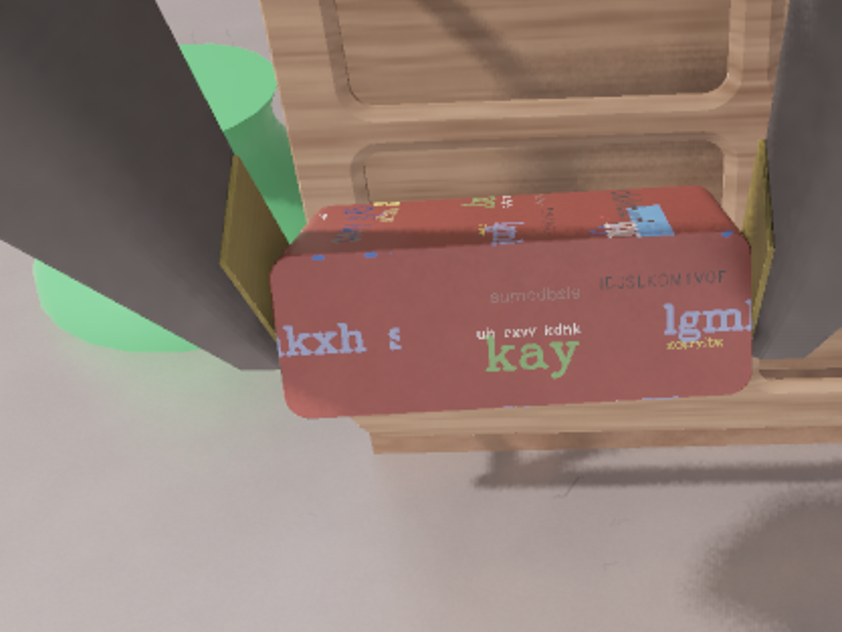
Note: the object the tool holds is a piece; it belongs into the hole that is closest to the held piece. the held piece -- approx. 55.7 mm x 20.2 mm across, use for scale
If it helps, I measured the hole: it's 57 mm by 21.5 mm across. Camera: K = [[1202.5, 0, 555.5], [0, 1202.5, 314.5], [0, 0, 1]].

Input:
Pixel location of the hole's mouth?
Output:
(545, 206)
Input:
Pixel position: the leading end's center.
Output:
(516, 266)
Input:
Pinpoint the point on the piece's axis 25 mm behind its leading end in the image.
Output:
(515, 318)
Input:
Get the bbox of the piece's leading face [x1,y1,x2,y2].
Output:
[308, 183, 716, 346]
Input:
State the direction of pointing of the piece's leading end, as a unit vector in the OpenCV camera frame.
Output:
[-0.02, -0.29, 0.96]
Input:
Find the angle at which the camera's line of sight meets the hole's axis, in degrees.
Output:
33°
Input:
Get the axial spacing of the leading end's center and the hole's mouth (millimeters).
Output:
27.0 mm
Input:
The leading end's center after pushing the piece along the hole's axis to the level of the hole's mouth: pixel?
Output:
(523, 164)
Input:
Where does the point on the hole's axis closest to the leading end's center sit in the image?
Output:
(540, 310)
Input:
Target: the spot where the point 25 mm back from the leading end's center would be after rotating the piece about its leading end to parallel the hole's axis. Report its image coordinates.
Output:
(507, 386)
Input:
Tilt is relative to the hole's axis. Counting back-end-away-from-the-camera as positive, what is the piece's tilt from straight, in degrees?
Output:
-22 degrees
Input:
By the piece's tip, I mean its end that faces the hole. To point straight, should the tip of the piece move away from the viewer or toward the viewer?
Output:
toward
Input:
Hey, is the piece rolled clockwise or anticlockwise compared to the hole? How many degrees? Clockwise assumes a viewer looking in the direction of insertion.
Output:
0°
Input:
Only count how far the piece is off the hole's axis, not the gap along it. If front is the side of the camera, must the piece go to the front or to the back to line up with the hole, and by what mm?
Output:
To the back, 7.5 mm.
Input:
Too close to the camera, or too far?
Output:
Too close.
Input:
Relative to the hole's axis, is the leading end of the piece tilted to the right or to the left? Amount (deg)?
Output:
Left, 1°
